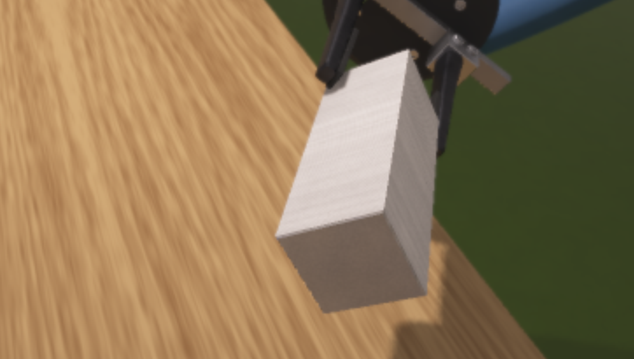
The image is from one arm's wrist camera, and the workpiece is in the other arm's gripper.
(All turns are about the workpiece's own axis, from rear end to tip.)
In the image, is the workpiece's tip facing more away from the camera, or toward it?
toward

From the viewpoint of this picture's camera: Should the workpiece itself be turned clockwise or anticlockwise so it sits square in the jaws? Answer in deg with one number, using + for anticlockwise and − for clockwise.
29
